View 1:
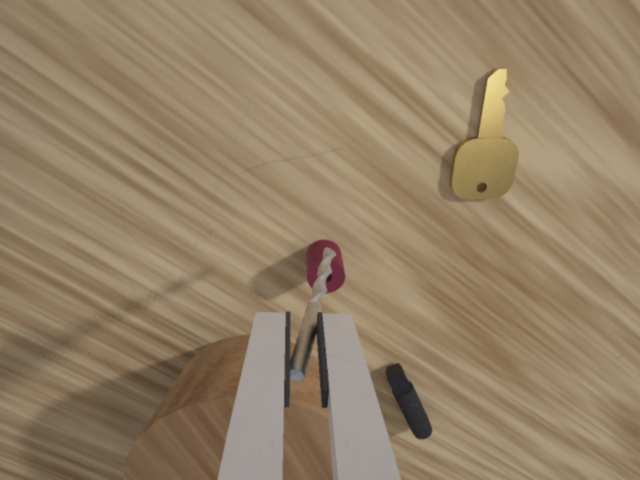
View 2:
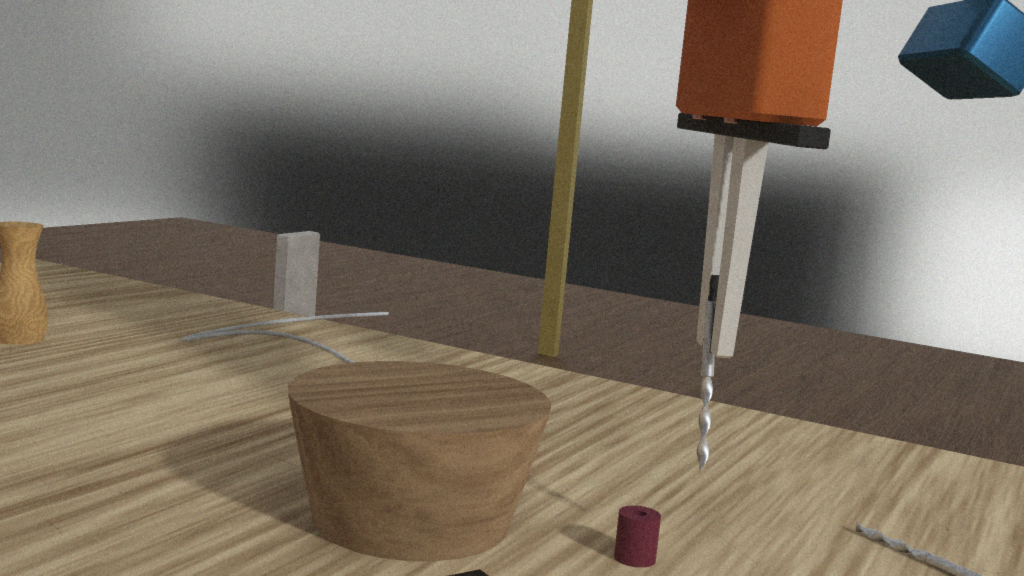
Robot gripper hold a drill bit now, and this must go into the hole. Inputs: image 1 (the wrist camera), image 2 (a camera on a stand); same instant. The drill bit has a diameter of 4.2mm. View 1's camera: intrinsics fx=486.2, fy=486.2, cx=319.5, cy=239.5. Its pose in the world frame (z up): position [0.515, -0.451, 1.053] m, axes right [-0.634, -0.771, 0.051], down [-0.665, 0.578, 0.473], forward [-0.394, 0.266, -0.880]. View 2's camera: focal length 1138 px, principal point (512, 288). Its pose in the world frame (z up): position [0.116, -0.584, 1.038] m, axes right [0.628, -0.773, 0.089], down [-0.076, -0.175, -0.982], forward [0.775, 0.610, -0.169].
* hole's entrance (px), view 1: (326, 277)
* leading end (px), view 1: (330, 251)
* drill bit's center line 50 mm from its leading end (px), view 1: (301, 354)
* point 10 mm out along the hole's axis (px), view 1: (327, 292)
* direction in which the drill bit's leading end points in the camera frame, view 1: [0.15, -0.45, 0.88]
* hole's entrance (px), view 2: (639, 513)
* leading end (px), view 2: (701, 469)
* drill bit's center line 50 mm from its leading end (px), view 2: (710, 321)
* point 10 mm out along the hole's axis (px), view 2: (643, 484)
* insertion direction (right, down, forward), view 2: [-0.09, 0.98, 0.17]
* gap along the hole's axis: 16.0 mm
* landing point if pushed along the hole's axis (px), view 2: (696, 514)
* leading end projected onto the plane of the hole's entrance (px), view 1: (327, 228)
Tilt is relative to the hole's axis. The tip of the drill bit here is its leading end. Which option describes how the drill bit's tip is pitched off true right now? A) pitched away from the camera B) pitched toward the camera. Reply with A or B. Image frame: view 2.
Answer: B
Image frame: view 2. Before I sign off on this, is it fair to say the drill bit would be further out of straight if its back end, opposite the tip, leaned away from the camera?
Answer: Yes
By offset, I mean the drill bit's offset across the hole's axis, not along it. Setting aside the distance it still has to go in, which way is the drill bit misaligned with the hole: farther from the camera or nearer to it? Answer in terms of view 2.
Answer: Farther
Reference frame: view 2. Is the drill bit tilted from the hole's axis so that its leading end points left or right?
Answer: right
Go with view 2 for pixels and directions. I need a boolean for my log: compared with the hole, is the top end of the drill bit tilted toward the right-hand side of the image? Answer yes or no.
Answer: no
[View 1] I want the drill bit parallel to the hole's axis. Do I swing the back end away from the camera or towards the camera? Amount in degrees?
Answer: away, 3 degrees
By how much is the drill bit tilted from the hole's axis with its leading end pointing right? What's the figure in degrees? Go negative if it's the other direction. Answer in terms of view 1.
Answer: 11
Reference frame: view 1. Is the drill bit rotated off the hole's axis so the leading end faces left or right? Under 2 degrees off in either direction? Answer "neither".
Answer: right
